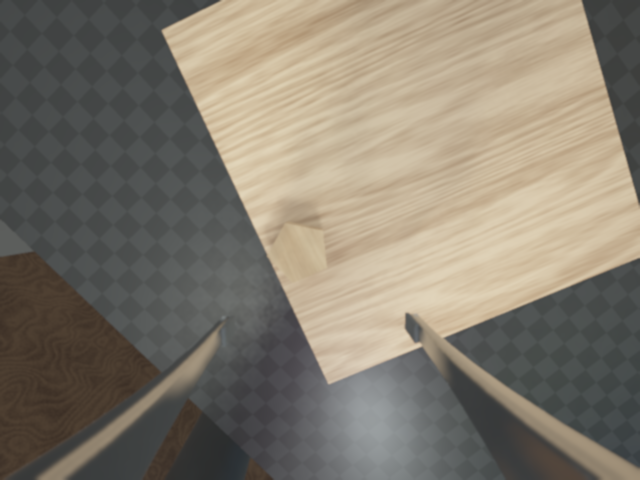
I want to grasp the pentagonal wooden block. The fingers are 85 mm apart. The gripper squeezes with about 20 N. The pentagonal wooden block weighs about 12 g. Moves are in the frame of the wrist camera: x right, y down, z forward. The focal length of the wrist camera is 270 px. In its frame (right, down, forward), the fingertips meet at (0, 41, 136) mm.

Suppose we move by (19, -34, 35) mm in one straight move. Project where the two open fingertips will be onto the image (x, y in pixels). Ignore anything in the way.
(282, 251) and (417, 249)

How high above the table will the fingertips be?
30 mm

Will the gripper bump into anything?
No.

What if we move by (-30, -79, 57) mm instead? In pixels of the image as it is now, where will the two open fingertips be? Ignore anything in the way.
(218, 187) and (338, 186)

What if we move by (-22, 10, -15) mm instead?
(174, 356) and (364, 352)

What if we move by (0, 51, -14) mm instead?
(226, 446) and (413, 442)

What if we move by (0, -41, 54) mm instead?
(259, 241) and (380, 239)
